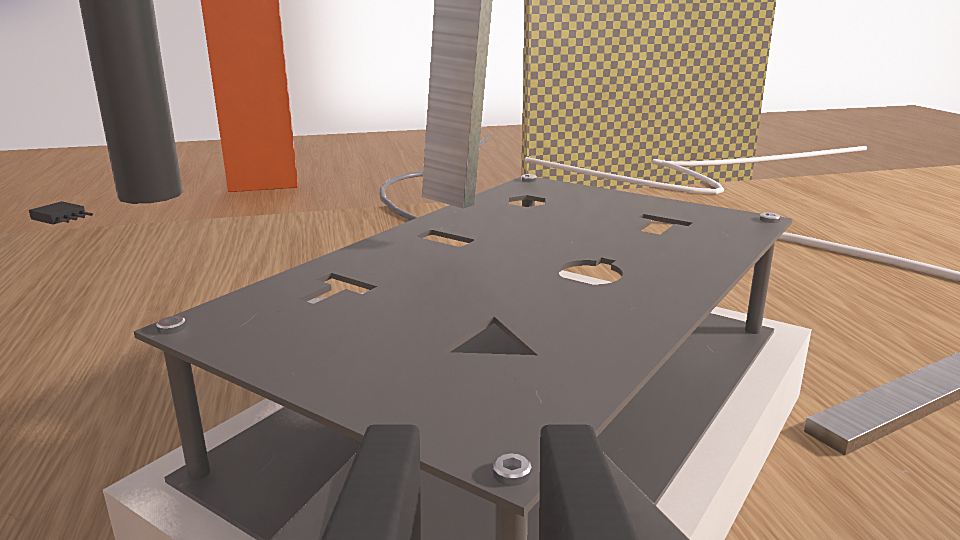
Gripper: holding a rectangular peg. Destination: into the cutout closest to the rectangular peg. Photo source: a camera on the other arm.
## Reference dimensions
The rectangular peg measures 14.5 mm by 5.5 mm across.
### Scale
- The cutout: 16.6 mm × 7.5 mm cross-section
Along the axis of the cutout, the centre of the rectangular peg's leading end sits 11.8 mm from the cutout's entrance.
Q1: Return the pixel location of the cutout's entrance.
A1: [445, 238]

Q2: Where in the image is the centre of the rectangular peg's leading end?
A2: [447, 200]

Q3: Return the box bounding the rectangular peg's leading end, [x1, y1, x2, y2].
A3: [421, 193, 474, 208]

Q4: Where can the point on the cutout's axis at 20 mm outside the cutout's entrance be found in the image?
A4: [443, 170]

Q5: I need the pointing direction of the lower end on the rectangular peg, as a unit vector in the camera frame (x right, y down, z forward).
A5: [-0.09, 0.93, 0.36]

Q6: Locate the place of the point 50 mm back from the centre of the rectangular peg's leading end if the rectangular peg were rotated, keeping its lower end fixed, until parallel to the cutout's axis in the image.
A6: [443, 11]

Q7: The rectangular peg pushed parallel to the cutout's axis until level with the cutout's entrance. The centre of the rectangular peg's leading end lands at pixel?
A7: [448, 240]

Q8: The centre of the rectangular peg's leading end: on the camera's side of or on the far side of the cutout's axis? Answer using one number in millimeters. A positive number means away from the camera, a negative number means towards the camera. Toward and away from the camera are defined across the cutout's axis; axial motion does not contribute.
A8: -2

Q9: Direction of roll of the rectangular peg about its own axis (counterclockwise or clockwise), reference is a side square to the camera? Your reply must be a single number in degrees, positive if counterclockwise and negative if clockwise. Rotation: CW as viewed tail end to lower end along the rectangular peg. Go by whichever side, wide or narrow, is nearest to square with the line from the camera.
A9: -34.5
